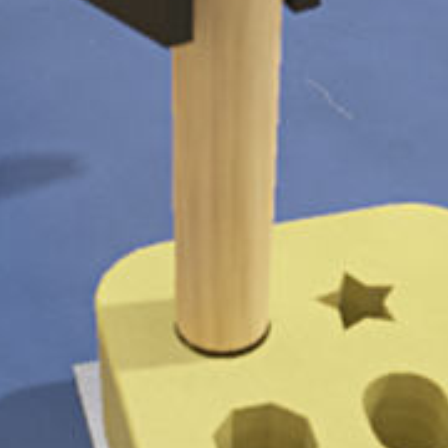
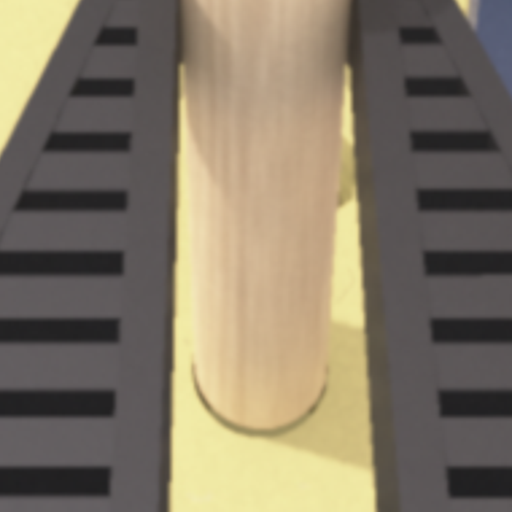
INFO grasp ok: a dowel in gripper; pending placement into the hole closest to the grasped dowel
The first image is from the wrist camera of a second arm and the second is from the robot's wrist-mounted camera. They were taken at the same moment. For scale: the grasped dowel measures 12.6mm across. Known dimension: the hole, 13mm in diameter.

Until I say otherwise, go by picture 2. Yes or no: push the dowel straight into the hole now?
Yes. It's lined up and straight, so slide it straight in.
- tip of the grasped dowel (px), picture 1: [221, 317]
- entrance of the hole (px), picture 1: [222, 325]
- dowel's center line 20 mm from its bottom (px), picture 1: [223, 203]
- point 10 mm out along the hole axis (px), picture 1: [223, 270]
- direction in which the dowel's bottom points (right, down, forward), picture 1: [0.02, 0.73, 0.68]
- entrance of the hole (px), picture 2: [259, 367]
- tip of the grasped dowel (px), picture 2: [261, 359]
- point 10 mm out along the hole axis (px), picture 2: [260, 314]
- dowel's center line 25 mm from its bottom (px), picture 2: [262, 218]
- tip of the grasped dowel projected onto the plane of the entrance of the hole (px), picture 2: [261, 367]
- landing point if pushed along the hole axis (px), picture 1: [221, 325]

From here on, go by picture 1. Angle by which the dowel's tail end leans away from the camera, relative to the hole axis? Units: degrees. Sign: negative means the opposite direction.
0
